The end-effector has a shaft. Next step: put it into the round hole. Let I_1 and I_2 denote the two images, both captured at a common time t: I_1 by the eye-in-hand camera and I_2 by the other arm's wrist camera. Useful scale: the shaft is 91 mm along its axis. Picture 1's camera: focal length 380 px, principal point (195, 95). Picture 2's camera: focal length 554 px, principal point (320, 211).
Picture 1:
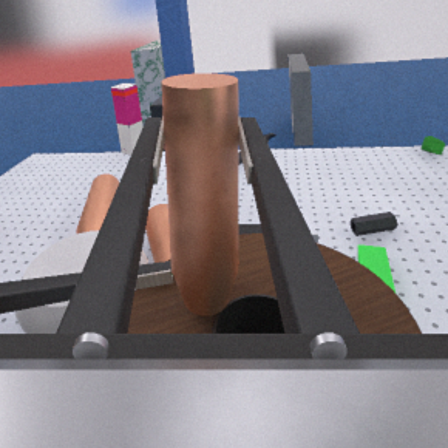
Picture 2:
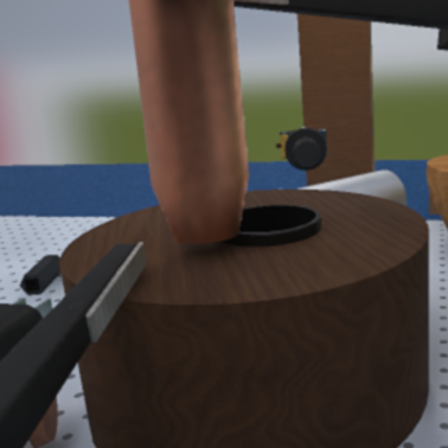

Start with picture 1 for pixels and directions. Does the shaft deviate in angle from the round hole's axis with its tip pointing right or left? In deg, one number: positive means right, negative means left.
-4
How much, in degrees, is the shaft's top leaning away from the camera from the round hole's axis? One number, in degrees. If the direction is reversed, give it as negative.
1
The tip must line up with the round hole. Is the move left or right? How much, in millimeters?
19.1 mm right
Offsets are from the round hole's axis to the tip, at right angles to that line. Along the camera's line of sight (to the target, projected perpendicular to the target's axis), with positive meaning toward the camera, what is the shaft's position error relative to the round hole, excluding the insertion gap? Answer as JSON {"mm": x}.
{"mm": -15.7}
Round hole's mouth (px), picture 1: (258, 328)
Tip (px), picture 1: (205, 298)
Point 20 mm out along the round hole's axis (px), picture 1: (254, 282)
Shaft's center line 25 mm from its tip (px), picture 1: (204, 244)
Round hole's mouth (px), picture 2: (267, 217)
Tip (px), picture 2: (206, 235)
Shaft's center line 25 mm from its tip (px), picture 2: (197, 149)
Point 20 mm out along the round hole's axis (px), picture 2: (262, 156)
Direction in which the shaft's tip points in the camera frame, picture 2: [0.06, 0.98, 0.19]
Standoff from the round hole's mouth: 0.8 mm
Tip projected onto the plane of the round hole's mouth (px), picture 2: (207, 238)
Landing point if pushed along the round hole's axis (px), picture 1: (206, 300)
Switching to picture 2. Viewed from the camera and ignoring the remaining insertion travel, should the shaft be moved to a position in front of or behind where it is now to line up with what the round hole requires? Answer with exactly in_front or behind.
behind
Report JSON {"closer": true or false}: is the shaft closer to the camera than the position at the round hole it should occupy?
{"closer": true}
